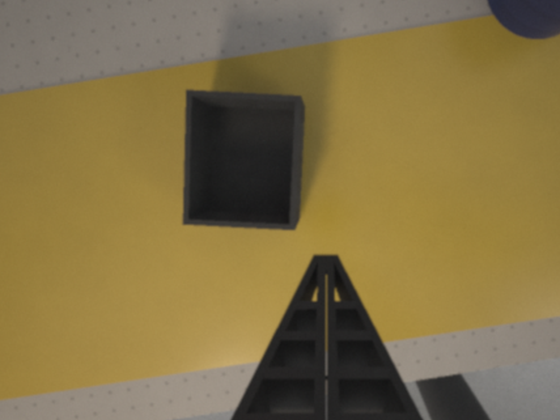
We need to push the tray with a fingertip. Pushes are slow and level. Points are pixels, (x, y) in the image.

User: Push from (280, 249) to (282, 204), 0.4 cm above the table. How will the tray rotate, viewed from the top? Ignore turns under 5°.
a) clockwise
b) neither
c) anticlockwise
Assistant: c
